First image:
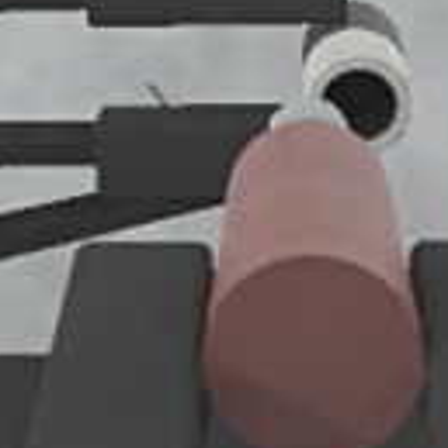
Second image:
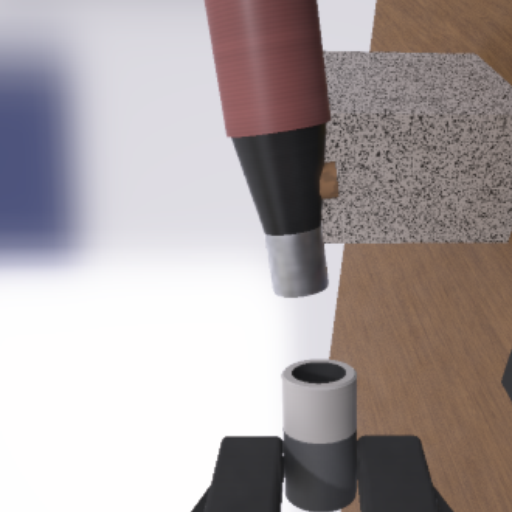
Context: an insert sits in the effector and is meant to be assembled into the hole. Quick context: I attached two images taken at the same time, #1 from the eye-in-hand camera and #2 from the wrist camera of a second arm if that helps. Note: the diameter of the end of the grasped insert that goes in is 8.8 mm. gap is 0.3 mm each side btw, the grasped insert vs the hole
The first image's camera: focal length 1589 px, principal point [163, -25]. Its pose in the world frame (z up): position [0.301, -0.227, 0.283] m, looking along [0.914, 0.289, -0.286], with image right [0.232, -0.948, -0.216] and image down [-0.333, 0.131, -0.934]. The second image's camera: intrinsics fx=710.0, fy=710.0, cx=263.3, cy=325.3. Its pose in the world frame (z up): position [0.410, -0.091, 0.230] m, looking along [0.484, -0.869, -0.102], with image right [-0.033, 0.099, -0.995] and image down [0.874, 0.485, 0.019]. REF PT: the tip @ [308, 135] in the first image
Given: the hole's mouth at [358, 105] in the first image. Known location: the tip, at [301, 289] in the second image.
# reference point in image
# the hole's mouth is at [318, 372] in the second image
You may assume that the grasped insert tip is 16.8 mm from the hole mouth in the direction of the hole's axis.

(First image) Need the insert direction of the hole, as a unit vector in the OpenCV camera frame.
[0.08, -0.25, 0.96]

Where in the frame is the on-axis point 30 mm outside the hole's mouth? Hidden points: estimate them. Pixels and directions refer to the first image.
[371, 203]

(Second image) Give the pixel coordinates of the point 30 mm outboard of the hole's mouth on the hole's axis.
[316, 197]

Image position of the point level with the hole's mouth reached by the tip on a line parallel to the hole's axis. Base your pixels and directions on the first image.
[306, 86]

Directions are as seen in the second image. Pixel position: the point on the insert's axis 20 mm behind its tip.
[283, 159]

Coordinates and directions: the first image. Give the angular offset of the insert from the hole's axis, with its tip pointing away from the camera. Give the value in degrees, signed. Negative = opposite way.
6

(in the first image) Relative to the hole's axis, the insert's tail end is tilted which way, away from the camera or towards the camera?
towards

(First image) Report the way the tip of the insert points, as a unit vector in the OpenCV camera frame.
[0.08, -0.14, 0.99]

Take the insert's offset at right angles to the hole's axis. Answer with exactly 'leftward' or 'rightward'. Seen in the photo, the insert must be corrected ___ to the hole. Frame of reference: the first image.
rightward

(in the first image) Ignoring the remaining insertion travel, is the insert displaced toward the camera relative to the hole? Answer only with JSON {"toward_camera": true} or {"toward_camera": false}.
{"toward_camera": true}

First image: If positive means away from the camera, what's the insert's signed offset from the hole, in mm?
-2.9 mm

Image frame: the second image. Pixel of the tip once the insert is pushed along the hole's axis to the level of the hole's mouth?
[303, 387]

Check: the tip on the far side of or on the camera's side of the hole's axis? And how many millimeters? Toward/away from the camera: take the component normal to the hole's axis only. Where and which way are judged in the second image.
6.2 mm to the camera's side

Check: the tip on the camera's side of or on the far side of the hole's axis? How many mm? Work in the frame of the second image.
6.2 mm to the camera's side
